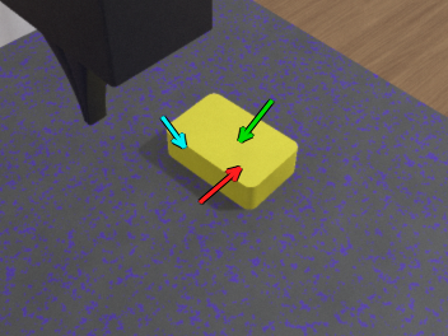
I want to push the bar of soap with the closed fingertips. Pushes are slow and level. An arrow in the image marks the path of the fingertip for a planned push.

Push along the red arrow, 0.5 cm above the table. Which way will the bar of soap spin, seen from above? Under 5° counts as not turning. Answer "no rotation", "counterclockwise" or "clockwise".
counterclockwise
